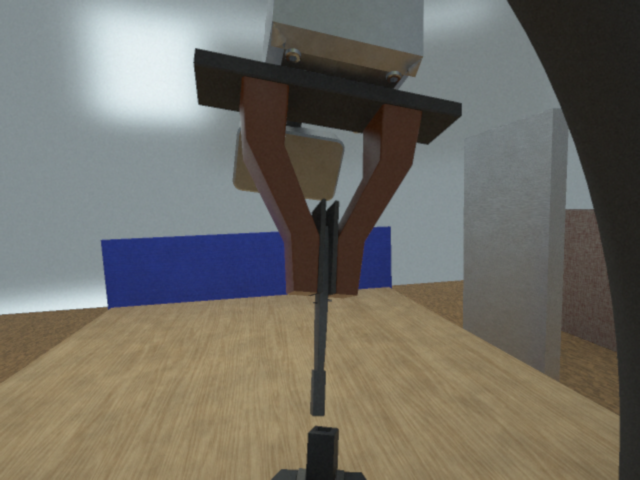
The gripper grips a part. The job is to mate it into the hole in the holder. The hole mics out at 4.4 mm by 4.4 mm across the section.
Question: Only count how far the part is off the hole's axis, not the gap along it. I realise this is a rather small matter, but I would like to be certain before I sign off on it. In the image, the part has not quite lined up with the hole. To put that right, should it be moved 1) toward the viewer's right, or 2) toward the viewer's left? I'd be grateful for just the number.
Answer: 1

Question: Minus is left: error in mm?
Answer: -2 mm

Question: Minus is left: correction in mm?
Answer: 2 mm

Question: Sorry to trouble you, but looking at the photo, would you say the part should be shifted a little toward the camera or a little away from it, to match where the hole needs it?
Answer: toward

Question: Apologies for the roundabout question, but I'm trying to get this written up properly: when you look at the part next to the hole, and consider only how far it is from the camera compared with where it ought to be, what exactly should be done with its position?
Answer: Move it closer to the camera
